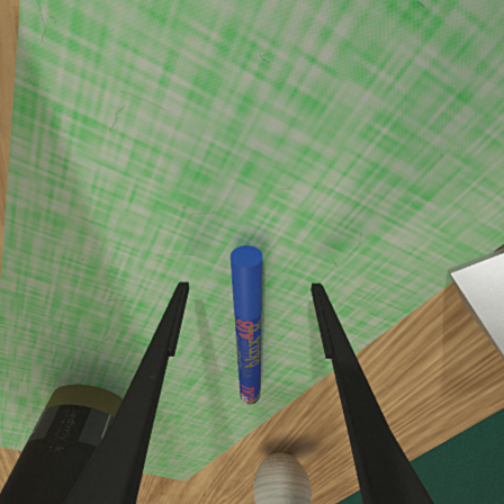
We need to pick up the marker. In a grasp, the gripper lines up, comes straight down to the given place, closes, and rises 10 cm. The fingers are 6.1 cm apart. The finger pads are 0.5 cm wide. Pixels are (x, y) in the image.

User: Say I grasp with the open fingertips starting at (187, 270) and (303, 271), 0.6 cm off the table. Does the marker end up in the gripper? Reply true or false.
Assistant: true
